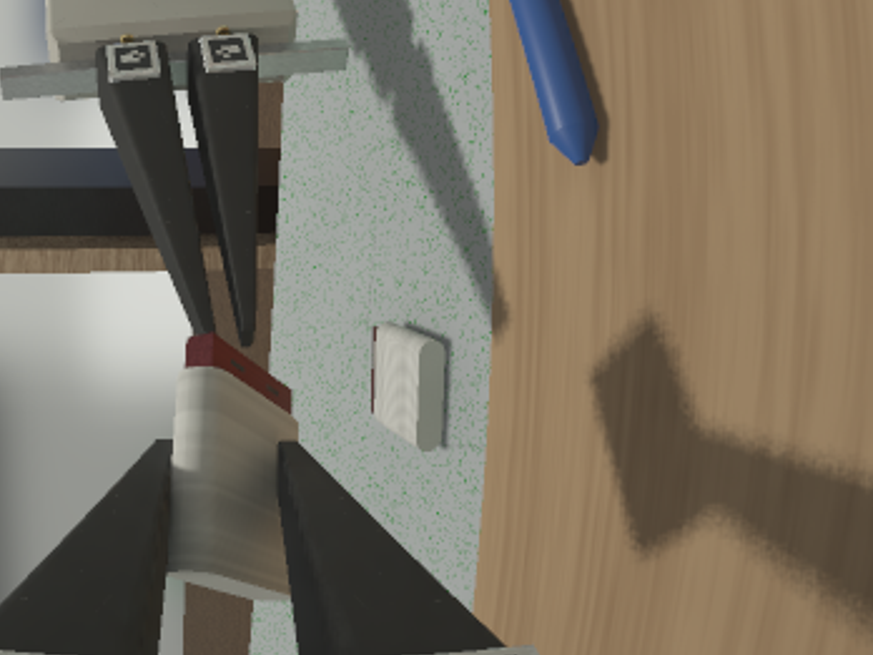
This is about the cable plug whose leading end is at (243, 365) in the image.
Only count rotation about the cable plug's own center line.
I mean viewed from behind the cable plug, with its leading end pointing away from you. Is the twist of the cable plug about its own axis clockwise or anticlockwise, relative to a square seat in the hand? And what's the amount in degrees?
Anticlockwise, 31°
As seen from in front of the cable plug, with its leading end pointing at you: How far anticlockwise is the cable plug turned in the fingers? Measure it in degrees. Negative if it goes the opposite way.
-31
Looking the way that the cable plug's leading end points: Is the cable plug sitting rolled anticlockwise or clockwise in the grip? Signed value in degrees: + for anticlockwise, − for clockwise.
31
